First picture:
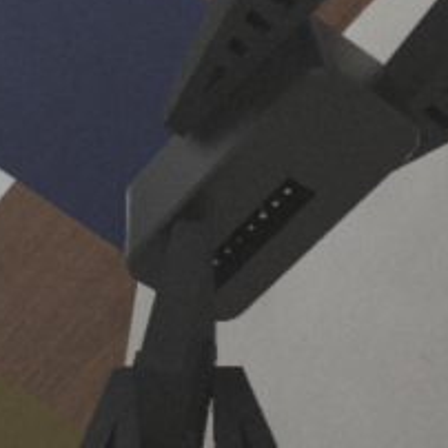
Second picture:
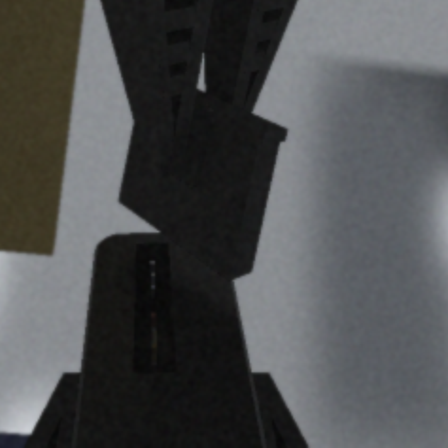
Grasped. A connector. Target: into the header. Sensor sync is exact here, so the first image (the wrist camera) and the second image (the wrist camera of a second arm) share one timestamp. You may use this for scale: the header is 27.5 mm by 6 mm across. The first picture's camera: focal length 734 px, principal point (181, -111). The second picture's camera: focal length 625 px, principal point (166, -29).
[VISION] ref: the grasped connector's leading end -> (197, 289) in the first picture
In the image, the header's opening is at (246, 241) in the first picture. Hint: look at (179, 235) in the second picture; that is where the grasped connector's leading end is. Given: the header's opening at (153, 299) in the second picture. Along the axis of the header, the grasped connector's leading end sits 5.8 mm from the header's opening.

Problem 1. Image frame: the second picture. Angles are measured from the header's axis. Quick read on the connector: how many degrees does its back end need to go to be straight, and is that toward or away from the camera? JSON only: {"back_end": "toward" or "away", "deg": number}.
{"back_end": "toward", "deg": 9.1}

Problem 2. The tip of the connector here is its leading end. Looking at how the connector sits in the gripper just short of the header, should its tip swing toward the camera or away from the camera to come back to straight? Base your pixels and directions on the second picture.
Its tip should swing 9.1° away from the camera.

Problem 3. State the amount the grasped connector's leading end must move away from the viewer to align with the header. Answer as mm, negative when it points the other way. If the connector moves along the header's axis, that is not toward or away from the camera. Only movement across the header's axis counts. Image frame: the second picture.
-7.7

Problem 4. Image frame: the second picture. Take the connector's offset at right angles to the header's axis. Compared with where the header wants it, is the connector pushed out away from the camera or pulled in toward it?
Pushed out

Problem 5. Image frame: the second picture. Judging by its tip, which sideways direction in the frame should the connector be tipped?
Right

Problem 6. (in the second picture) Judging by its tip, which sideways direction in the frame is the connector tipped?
Left

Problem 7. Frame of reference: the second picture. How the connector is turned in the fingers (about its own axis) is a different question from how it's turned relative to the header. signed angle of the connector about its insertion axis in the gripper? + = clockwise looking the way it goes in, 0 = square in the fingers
-2.5°

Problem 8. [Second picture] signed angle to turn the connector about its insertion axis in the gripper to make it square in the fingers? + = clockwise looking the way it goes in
+2.5°

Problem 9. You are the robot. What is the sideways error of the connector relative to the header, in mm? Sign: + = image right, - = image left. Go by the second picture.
+4.3 mm

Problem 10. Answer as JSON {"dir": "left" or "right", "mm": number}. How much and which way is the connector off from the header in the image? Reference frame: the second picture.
{"dir": "right", "mm": 4.3}

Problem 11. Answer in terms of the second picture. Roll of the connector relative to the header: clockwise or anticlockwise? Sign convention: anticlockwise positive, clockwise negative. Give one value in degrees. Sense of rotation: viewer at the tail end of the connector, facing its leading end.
40.7

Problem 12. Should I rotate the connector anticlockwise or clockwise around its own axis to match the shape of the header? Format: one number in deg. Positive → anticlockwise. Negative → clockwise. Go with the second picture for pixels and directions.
-40.7
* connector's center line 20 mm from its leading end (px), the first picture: (169, 421)
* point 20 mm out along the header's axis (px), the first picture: (266, 360)
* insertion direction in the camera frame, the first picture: [-0.06, -0.36, 0.93]
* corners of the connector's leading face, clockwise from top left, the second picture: (117, 202), (140, 197), (251, 274), (229, 283)
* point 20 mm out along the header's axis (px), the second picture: (152, 186)
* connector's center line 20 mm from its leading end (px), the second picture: (203, 121)
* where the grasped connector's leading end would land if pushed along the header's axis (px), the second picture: (179, 265)
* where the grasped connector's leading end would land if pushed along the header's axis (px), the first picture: (194, 258)

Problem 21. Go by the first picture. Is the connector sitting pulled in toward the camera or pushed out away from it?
Pushed out away from the camera, 2.1 mm.

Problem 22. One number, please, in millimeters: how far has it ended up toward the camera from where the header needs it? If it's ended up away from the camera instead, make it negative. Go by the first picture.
-2.1 mm
